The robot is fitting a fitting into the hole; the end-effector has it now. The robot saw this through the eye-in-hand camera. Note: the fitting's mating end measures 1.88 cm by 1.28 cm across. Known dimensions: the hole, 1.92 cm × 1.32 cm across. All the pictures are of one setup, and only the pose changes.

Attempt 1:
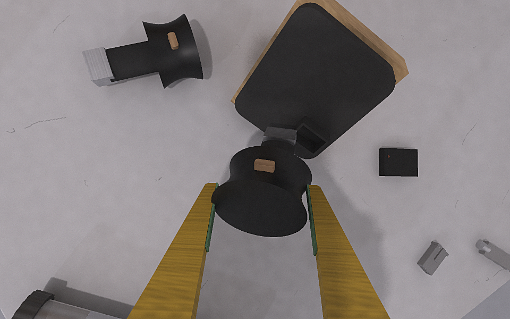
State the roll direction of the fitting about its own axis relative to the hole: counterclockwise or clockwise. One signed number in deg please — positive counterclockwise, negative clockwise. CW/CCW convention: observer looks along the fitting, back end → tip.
33

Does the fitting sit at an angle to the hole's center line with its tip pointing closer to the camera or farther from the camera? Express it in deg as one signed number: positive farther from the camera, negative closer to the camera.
5

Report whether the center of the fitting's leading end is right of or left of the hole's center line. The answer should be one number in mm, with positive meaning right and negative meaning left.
-17.3

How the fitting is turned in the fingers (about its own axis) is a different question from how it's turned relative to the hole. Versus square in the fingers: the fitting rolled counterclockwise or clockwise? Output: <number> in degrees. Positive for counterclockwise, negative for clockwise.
-1
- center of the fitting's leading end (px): [281, 136]
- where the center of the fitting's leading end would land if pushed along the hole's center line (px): [284, 128]

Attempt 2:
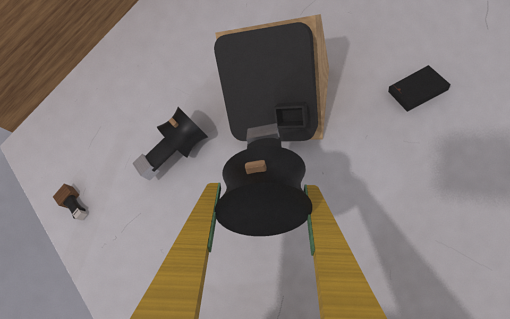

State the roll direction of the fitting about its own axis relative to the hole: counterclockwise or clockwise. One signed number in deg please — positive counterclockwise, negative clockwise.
2

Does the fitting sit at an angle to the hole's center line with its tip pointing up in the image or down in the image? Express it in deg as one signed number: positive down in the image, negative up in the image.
-7

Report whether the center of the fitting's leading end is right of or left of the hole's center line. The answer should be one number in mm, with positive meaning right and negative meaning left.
-8.7

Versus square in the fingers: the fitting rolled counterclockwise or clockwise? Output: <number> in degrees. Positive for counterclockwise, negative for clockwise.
13
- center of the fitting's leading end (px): [264, 133]
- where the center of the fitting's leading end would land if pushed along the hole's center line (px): [277, 117]

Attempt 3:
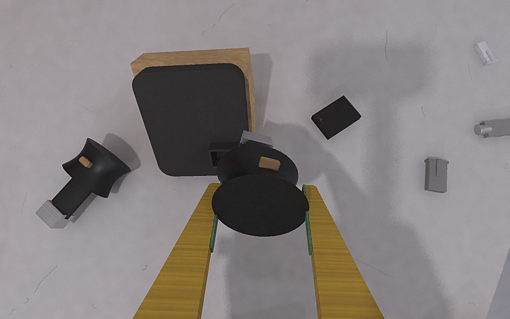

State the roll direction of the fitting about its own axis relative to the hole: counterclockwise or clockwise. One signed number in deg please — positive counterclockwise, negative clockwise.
-20

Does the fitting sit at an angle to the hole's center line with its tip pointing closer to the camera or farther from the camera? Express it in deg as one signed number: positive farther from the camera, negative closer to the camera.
8

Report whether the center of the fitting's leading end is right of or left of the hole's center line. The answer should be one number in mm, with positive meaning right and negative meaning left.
18.3

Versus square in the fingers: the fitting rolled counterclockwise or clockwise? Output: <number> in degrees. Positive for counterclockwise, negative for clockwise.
-17
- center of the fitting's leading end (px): [254, 141]
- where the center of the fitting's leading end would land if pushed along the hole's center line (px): [254, 137]

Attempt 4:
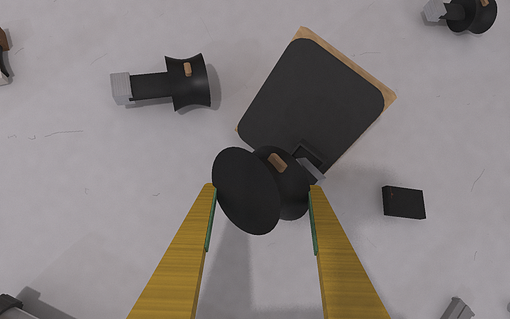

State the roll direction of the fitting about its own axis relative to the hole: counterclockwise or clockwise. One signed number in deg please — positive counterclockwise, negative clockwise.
3

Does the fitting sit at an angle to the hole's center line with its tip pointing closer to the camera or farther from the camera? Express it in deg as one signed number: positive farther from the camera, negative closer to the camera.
8

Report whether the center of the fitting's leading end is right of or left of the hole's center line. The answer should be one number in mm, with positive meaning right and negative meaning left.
6.8
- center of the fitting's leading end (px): [310, 174]
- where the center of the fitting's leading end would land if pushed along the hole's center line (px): [313, 167]

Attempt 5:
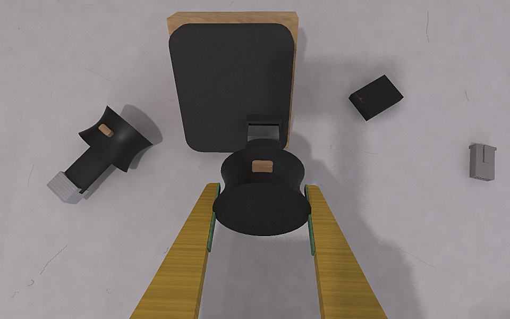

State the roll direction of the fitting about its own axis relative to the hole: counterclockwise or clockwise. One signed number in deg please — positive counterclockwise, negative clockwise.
0

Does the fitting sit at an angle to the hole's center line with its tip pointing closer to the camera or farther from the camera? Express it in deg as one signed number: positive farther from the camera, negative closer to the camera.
0

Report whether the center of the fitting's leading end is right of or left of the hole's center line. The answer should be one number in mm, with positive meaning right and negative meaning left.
0.0

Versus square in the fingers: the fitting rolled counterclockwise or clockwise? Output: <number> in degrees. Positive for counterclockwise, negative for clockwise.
0
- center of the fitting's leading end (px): [263, 133]
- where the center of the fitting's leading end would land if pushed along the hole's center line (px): [263, 132]
